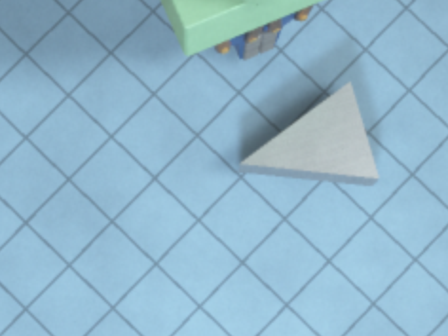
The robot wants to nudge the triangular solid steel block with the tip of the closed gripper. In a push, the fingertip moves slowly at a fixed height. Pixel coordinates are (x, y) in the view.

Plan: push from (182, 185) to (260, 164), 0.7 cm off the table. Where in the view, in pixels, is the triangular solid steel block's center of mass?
(320, 145)

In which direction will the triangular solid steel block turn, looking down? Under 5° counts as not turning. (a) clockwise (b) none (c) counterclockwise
b
